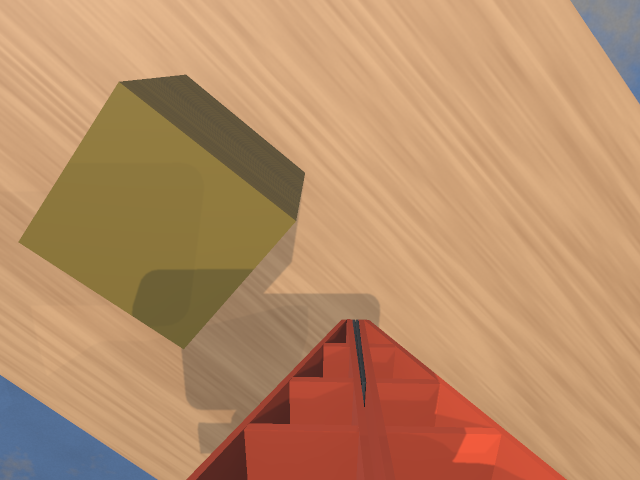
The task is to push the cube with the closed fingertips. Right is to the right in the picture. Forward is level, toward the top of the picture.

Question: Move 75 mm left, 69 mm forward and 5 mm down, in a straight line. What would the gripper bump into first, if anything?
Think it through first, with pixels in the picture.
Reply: Path of the gripper's tip: (354, 337) to (74, 102)
Height above the table: 33 mm to 28 mm
After 27 mm, a finger hits the cube at (239, 283).
Answer: The cube

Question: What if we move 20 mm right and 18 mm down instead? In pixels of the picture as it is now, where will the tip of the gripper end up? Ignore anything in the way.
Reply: (407, 307)

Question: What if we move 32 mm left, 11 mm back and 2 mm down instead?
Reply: (255, 359)

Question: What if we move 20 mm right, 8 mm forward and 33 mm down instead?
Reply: (404, 268)
